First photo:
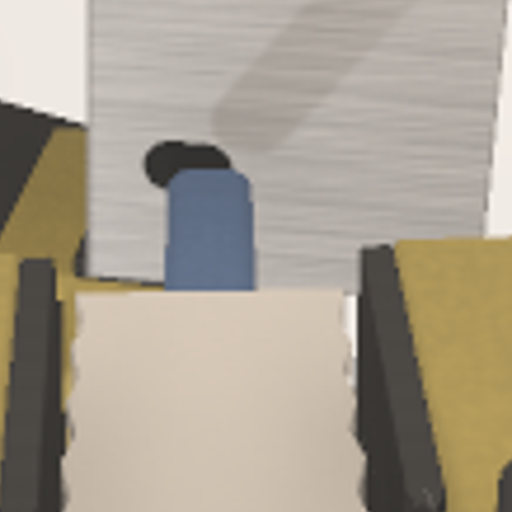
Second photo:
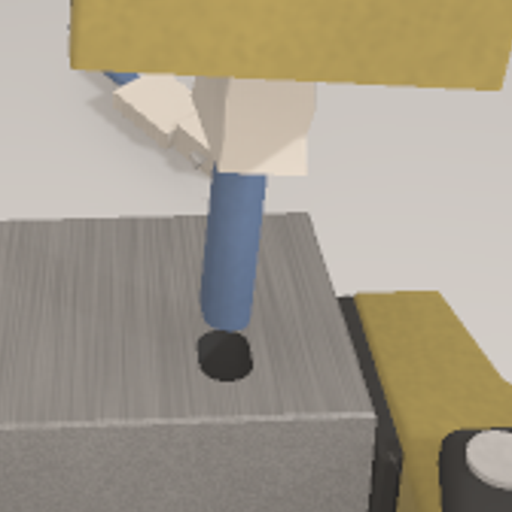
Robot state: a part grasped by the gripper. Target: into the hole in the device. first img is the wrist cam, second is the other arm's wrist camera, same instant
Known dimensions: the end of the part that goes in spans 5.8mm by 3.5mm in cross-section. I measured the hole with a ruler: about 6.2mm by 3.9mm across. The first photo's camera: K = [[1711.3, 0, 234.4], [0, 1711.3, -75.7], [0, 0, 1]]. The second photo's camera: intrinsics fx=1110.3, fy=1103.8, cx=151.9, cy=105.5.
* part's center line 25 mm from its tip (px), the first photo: (213, 459)
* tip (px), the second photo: (224, 312)
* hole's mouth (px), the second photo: (224, 354)
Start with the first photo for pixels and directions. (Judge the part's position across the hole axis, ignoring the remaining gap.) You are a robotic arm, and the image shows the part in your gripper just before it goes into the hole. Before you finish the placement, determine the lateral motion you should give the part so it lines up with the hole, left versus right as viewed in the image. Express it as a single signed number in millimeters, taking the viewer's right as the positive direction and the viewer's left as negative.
-2 mm
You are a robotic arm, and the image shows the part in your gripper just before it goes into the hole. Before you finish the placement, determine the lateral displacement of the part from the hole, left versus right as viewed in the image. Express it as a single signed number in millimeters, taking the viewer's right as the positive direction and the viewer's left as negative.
+2 mm
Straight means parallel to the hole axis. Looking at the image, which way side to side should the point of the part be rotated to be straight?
Right
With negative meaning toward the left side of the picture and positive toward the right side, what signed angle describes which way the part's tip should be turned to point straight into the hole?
+7°
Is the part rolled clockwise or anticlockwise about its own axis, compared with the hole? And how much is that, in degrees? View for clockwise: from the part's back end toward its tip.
anticlockwise, 2 degrees
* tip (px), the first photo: (209, 188)
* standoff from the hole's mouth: 2 mm
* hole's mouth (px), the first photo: (187, 167)
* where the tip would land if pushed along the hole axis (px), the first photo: (212, 170)
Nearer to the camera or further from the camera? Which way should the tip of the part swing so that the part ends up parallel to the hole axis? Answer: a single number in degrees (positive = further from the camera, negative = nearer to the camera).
+4
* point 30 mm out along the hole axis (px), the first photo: (125, 450)
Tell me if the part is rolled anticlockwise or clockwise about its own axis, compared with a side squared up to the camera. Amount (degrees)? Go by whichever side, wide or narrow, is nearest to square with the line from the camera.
0 degrees
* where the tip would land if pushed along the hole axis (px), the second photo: (223, 340)
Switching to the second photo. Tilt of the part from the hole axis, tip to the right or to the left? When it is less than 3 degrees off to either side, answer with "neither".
left
